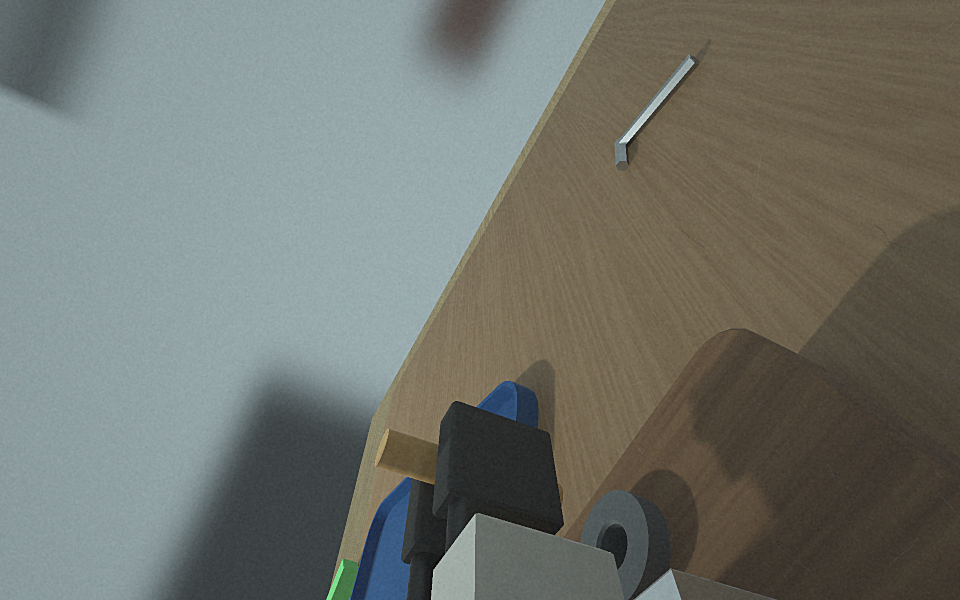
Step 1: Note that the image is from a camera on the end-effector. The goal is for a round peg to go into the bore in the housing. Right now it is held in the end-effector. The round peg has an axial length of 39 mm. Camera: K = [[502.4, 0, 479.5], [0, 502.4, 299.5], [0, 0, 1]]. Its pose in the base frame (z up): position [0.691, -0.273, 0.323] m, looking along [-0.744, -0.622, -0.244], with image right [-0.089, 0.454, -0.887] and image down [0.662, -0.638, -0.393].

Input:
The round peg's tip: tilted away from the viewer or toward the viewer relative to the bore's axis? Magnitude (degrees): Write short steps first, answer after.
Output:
If it were straight, the round peg would be seen about 61° from end-on
It's seen about 63° from end-on
Its rear end leans 63 - 61 = 2° away from the viewer, so its tip points toward the viewer
So: 2° toward
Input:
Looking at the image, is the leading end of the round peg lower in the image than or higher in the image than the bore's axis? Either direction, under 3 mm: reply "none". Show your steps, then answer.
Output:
Tip at (553, 501), bore at (611, 545)
Gap along the axis ≈ 13.0 mm
Pushed straight in, it lands at (604, 518)
Its miss has a component of 23.8 px toward the top of the picture
Scale that way ≈ 4.98 px/mm
Offset = 23.8 / 4.98 = 4.8 mm
So: Higher
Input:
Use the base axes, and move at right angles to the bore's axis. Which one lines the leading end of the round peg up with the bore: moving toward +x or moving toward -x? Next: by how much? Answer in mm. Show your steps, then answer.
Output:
Move toward the bottom of the picture ≈ 4.8 mm, along [0.87, -0.50, 0.00]
Move away from the viewer ≈ -4.4 mm, along [-0.50, -0.87, 0.00]
x: 4.8 × 0.87 + -4.4 × -0.5 = 6.4 mm
So: 6.4 mm +x
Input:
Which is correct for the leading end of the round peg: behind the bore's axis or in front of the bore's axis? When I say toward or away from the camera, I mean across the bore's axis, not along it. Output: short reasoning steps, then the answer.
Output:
Tip at (553, 501), bore at (611, 545)
Gap along the axis ≈ 13.0 mm
Pushed straight in, it lands at (604, 518)
Its miss has a component of 12.5 px away from the viewer
Scale that way ≈ 2.86 px/mm
Offset = 12.5 / 2.86 = 4.4 mm
So: Behind
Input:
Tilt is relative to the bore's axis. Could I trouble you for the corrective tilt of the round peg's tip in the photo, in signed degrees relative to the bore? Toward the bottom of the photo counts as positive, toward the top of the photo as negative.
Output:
+2°
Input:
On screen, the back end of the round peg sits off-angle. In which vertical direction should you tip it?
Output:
Up
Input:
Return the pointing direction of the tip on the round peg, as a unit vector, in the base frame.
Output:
[-0.01, 0.04, -1.00]
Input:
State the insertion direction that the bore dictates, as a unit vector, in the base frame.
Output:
[0.00, 0.00, -1.00]
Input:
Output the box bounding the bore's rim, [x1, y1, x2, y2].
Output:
[597, 522, 625, 570]
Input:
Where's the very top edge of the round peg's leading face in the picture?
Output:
(557, 483)
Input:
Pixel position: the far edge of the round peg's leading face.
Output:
(546, 498)
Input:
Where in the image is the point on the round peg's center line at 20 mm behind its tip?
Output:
(468, 474)
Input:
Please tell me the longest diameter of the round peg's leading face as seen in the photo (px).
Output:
37
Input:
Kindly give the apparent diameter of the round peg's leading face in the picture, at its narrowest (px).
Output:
17
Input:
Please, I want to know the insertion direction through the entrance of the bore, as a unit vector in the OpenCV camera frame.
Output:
[0.89, 0.39, 0.24]
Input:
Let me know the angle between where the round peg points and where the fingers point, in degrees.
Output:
90
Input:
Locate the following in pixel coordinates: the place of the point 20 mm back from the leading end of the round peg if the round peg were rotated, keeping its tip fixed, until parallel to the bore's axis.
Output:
(470, 472)
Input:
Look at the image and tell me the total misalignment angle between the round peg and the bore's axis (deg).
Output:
2
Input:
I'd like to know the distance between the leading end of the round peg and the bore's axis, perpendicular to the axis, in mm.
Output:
6.5
